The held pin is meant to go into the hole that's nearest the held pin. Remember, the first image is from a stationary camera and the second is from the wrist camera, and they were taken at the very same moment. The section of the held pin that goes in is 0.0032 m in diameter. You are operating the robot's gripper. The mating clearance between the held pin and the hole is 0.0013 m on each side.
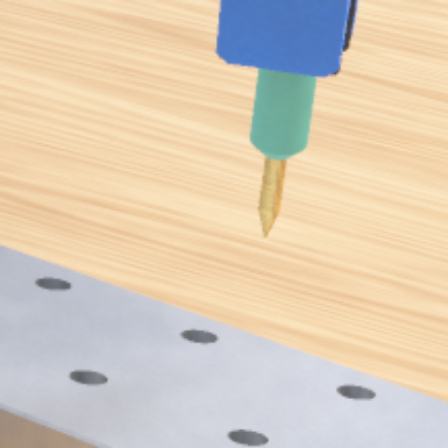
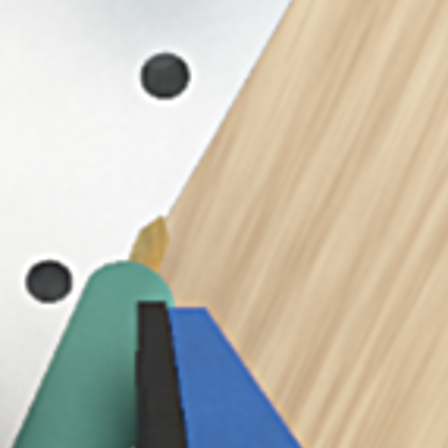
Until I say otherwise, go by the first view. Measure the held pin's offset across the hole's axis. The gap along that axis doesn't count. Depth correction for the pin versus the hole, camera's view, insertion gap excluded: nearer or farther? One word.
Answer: farther
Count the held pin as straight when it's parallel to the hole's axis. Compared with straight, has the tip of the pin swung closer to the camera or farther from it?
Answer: farther
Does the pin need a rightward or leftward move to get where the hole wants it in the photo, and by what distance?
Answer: Leftward, 7.6 mm
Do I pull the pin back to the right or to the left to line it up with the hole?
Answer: left
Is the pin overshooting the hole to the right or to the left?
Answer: right
